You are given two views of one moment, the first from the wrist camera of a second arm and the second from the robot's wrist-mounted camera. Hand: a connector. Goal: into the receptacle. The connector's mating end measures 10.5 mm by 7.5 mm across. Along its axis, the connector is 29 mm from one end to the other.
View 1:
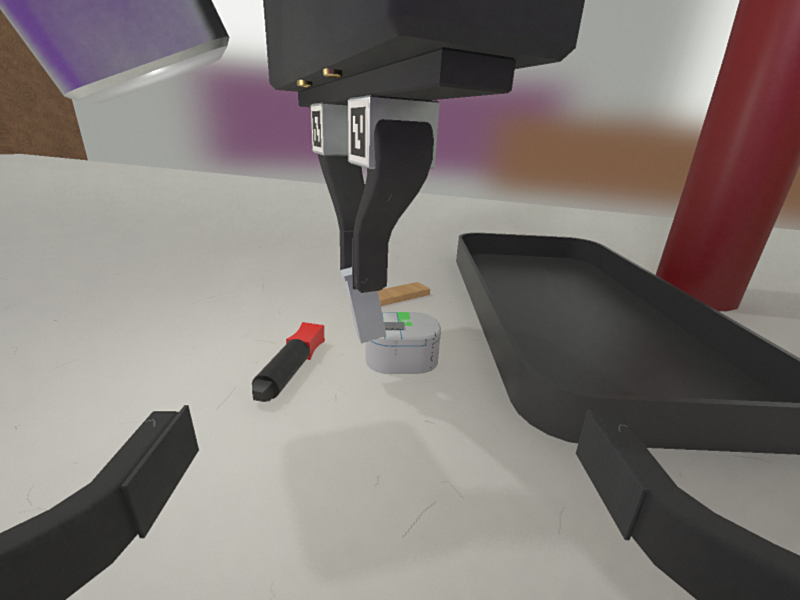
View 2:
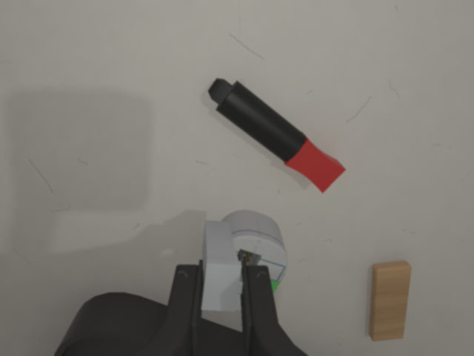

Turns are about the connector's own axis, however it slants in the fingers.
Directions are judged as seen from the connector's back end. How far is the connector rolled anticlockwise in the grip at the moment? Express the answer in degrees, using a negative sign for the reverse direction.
-6

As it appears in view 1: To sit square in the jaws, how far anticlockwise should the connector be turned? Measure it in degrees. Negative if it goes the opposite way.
6

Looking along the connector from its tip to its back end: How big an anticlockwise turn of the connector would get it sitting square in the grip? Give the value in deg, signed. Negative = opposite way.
-6
